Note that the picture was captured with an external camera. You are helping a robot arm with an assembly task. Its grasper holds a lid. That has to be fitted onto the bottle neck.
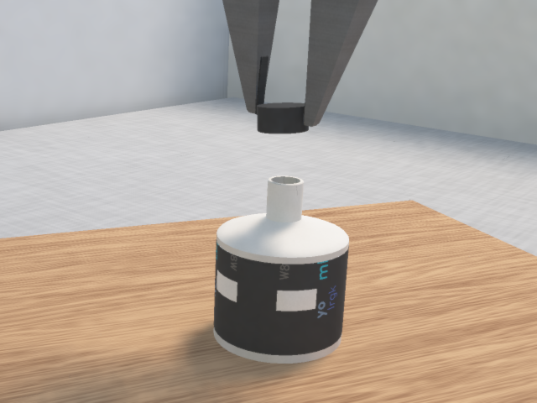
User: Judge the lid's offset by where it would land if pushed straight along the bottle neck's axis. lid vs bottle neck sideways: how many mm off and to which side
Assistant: 2 mm, left

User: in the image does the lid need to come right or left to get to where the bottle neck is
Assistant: right

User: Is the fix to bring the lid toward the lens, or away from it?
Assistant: Away from the lens, 4 mm.

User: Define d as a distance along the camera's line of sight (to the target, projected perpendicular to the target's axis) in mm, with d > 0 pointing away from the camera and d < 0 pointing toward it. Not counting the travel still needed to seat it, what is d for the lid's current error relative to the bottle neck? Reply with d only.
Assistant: -4

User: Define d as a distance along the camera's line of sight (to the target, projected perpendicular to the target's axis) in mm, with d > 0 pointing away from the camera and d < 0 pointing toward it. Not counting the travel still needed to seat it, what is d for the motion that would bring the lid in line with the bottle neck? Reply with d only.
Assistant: 4

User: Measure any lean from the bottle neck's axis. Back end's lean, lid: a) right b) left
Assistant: b

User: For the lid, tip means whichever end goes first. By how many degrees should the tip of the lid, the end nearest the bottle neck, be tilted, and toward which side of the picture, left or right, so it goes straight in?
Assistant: 4° to the left

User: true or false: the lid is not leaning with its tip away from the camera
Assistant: true
